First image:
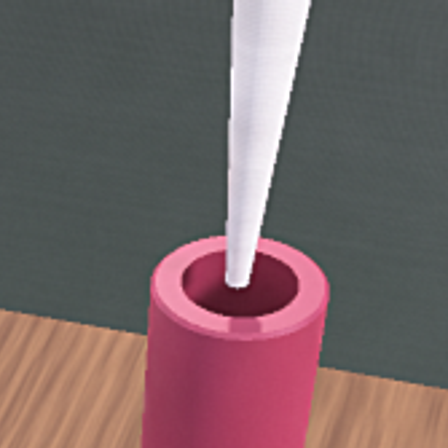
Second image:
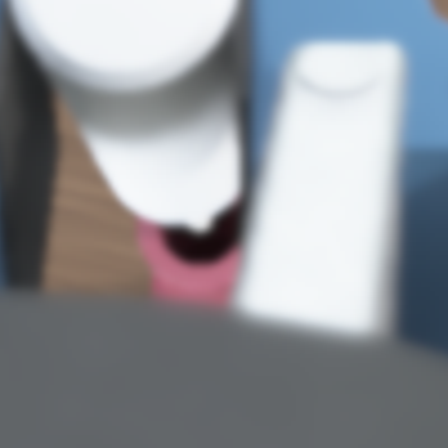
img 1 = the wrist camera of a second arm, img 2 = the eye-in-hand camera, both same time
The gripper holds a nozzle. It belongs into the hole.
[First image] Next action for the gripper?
It's lined up and straight, so slide it straight in.

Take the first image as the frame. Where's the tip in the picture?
(236, 281)

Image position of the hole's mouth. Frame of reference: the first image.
(239, 282)

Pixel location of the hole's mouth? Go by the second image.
(200, 224)

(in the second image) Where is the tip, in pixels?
(200, 221)

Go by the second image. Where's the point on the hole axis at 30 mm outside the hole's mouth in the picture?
(188, 185)

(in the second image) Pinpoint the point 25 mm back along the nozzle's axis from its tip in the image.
(191, 192)

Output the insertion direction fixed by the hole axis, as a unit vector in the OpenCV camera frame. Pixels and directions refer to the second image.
[0.03, 0.20, 0.98]

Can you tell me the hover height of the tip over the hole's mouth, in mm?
0

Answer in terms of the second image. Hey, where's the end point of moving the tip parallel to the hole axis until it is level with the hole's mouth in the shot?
(200, 221)

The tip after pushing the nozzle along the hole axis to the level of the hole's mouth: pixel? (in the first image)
(236, 282)

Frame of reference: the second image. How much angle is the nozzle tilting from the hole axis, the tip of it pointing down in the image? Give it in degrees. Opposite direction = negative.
-1

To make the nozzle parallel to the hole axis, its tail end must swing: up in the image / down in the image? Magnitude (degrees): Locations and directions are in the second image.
1° up

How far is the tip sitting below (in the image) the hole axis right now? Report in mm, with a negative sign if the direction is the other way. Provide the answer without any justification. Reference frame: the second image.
0
